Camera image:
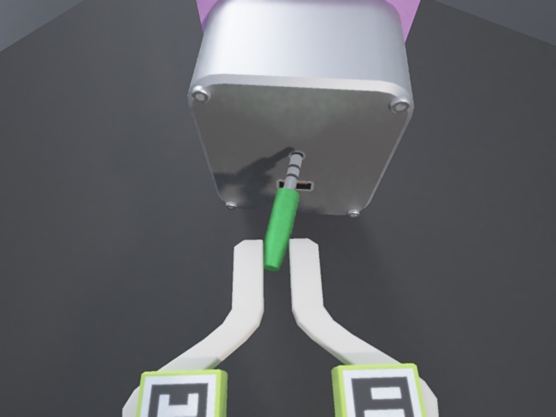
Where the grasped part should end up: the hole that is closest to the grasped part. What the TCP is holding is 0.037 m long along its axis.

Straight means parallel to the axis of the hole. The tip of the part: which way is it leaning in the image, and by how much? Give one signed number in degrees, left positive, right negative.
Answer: -8°
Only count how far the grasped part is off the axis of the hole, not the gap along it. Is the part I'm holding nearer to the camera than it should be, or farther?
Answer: It's nearer than it should be.
